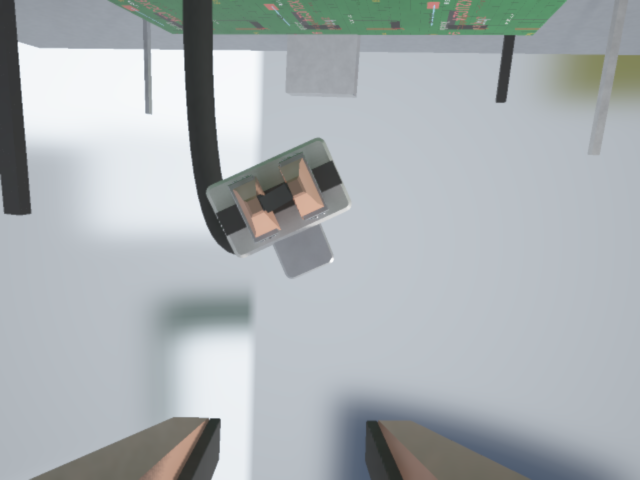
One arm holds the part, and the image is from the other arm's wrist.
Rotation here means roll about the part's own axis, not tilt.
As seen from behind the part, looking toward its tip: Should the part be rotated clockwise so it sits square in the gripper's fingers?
no
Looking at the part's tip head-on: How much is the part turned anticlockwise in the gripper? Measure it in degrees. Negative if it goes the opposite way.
+6
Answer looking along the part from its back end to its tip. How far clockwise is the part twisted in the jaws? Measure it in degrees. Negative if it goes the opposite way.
+6
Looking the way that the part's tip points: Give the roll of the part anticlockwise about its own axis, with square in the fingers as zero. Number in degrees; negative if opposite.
-6
